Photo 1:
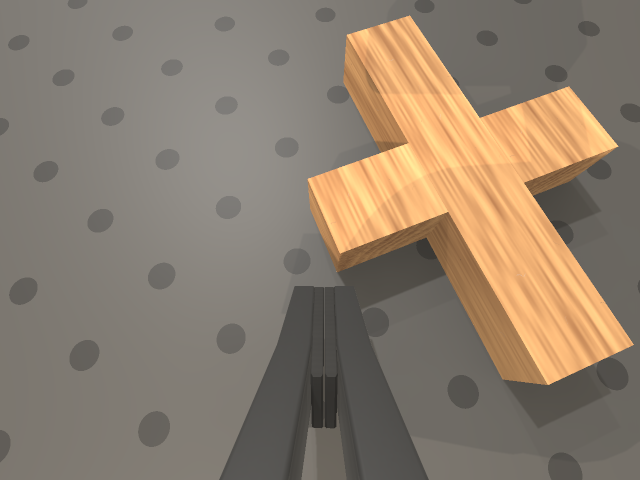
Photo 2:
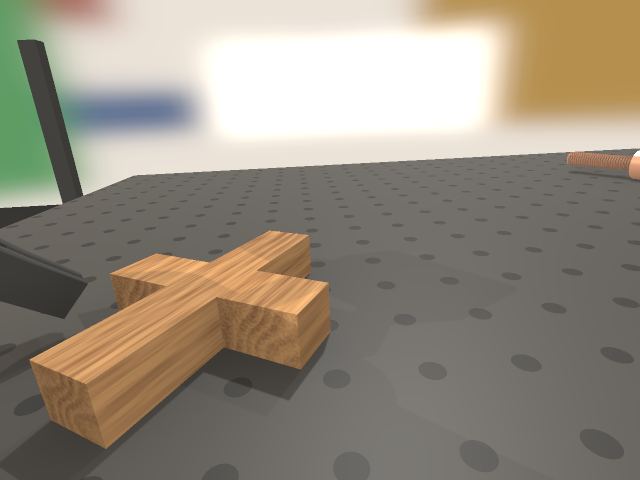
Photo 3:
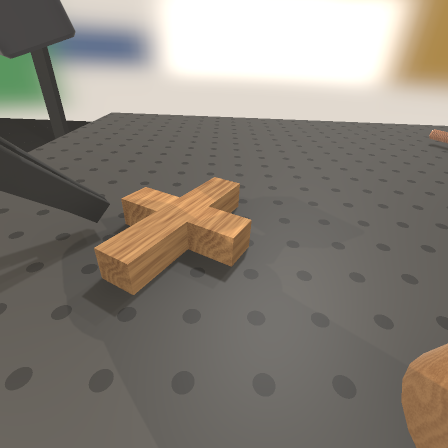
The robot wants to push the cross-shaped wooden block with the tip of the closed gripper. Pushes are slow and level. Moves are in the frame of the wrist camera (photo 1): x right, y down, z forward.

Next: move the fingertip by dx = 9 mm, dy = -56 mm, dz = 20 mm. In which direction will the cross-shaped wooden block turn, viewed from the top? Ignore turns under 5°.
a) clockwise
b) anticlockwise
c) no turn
a
